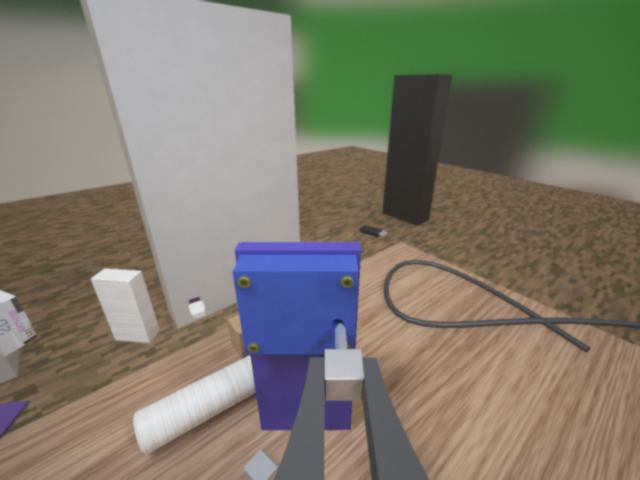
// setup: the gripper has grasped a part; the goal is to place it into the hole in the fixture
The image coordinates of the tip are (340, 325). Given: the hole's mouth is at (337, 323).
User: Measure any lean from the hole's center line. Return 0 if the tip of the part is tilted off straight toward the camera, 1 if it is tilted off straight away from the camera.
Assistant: 0
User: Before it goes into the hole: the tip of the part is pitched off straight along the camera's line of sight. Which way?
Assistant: Toward the lens
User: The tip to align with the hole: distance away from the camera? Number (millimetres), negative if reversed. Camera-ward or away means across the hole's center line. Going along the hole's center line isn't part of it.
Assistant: 0.5
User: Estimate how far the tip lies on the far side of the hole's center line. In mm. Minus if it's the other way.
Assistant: -0.5
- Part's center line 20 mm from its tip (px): (342, 358)
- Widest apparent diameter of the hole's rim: 12 px
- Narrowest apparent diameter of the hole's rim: 9 px
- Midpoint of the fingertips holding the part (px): (342, 368)
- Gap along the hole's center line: 1.7 mm
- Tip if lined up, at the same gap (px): (337, 325)
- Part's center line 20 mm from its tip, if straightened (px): (342, 356)
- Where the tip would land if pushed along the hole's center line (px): (340, 322)
